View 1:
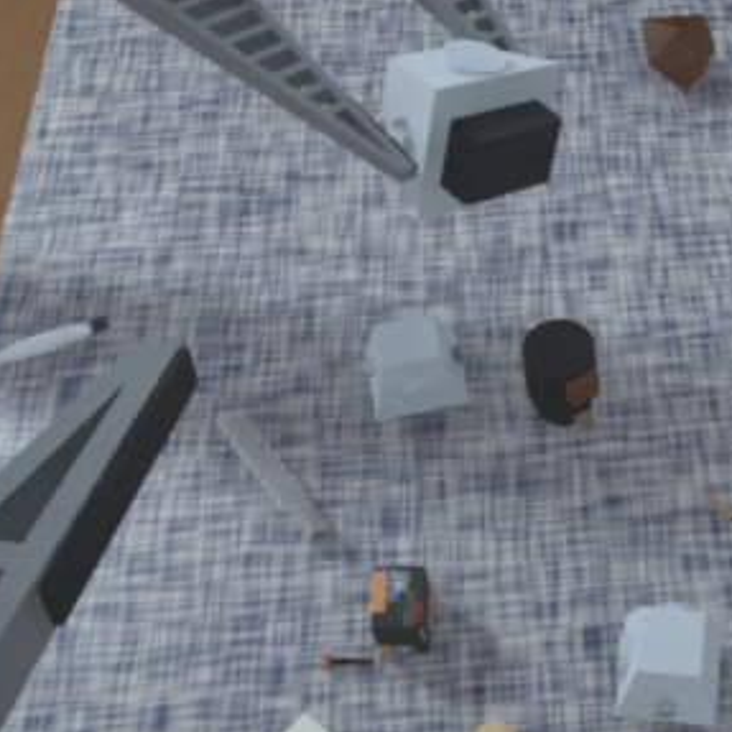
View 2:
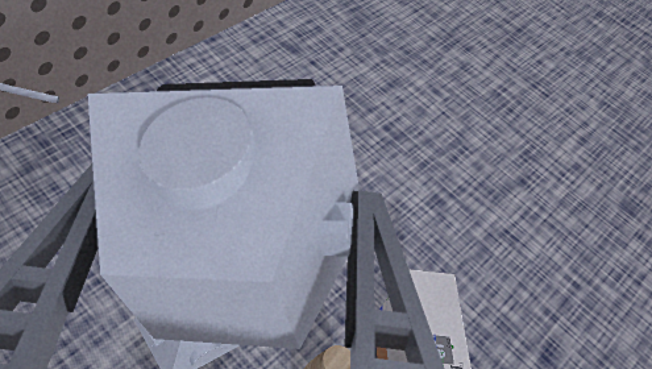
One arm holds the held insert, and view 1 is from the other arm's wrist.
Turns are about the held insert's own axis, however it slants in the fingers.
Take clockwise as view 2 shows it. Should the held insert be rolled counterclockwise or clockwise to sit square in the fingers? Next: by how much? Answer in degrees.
13 deg clockwise

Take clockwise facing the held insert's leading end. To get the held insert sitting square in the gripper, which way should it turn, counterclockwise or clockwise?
counterclockwise

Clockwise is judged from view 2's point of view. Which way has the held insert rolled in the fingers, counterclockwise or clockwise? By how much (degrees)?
13 deg counterclockwise
